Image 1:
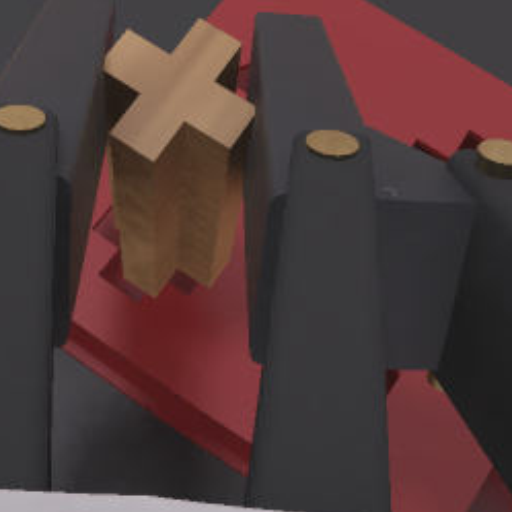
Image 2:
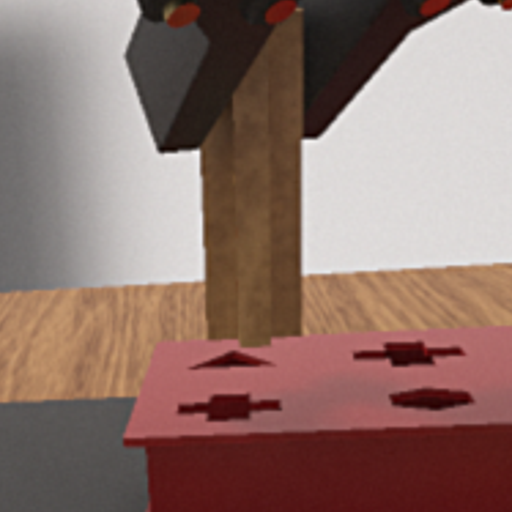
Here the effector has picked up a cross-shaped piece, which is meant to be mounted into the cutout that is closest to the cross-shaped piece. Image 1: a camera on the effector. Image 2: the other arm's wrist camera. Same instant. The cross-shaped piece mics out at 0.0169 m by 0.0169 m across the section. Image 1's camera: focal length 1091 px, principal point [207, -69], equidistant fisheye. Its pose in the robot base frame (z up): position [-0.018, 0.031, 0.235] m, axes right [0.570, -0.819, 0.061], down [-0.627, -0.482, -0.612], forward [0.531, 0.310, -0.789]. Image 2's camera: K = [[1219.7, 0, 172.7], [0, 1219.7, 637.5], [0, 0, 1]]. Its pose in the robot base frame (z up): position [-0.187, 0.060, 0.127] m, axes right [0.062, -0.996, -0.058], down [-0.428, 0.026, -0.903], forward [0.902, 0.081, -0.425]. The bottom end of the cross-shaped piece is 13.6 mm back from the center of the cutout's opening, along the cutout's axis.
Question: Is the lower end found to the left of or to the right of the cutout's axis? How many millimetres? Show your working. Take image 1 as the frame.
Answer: Lower end at [172, 243], cutout at [153, 244]
Gap along the axis ≈ 13.6 mm
Pushed straight in, it lands at [169, 274]
Its miss has a component of 17.7 px to the right
Scale that way ≈ 6.27 px/mm
Offset = 17.7 / 6.27 = 2.8 mm
Final answer: right, 2.8 mm
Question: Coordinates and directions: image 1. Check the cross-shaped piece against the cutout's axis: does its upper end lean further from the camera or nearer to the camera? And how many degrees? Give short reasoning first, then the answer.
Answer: If it were straight, the cross-shaped piece would be seen about 22° from end-on
It's seen about 19° from end-on
Its upper end leans 22 - 19 = 3° nearer to the camera, so its lower end points further from the camera
Final answer: nearer, 3°
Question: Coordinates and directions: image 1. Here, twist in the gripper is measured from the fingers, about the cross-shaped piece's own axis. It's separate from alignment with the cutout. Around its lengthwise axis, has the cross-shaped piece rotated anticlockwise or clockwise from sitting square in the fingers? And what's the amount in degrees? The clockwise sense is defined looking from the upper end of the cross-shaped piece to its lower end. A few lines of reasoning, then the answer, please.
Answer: Across its lower end, its midline runs from [125, 212] to [219, 273]
Square in the fingers, that would run from [115, 238] to [229, 247]
So it's rolled about 30° clockwise
Final answer: clockwise, 30°
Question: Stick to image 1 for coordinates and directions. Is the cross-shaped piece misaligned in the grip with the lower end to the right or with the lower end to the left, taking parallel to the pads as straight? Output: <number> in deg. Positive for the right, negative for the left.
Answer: +1
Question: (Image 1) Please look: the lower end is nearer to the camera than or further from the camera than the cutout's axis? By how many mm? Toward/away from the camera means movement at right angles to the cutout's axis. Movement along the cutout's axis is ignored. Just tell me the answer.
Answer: nearer, 5.0 mm
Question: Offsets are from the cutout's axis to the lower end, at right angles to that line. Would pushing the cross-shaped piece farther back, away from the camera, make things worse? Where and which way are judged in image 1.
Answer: No
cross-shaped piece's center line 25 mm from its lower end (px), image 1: [174, 180]
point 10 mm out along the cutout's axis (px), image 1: [154, 220]
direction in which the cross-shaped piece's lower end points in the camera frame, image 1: [-0.04, 0.57, 0.82]
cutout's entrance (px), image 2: [229, 407]
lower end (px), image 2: [254, 334]
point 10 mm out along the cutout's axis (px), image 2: [226, 353]
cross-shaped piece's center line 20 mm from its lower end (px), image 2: [251, 217]
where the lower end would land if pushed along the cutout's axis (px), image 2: [256, 409]
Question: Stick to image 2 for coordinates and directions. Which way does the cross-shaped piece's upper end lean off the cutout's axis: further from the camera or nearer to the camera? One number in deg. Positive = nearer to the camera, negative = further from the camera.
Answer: +3
